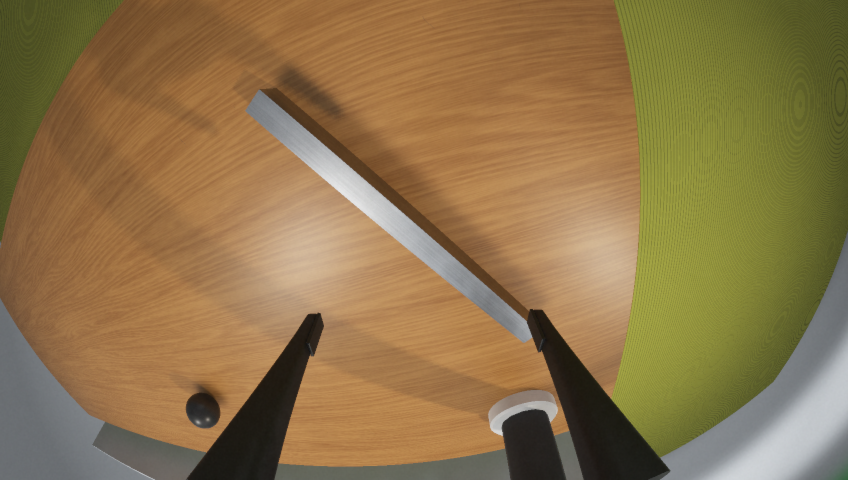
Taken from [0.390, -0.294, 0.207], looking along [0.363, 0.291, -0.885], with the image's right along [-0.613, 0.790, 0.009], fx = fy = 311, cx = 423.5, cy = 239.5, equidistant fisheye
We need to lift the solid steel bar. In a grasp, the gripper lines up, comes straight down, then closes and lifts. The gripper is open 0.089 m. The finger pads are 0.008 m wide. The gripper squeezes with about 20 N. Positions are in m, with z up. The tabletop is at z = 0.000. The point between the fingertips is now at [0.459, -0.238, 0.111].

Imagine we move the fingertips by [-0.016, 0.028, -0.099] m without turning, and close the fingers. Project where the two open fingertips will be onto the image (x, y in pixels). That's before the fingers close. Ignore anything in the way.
[406, 228] and [529, 226]

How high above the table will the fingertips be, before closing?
0.012 m

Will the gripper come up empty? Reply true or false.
true

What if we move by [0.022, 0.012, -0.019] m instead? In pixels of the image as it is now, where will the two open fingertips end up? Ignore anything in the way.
[333, 329] and [502, 326]

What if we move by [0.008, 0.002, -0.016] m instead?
[326, 309] and [509, 306]

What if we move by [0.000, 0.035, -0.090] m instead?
[399, 256] and [523, 253]

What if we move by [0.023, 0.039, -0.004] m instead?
[370, 373] and [537, 366]

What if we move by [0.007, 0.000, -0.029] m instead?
[330, 289] and [502, 286]

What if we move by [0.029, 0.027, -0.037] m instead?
[356, 327] and [504, 323]

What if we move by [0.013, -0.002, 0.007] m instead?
[302, 344] and [506, 343]

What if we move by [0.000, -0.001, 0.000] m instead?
[320, 318] and [526, 314]
